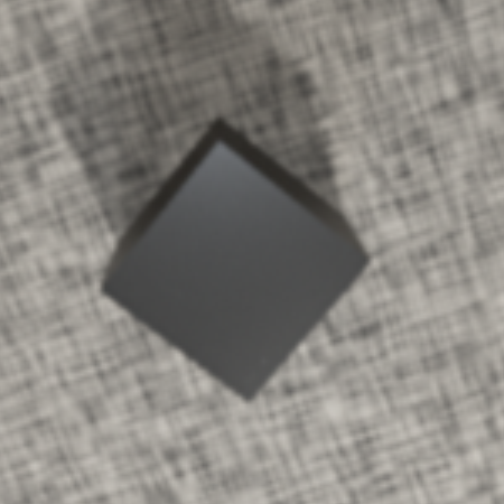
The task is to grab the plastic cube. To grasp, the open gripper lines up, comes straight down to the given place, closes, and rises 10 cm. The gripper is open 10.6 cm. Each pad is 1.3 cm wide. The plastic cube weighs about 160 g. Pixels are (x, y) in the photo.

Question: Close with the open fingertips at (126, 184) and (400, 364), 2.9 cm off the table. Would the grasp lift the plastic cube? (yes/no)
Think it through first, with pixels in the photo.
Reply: Way in: clear.
The fingers overlap it by 2.8 cm from their tips.
Width at the pads: 5.6 cm
Once gripped, the pads press on it head-on.
Weight: about 160 g
Center of mass: (232, 250), 0.1 cm horizontally from the middle of where it's gripped
The pads can hold that.
Answer: yes
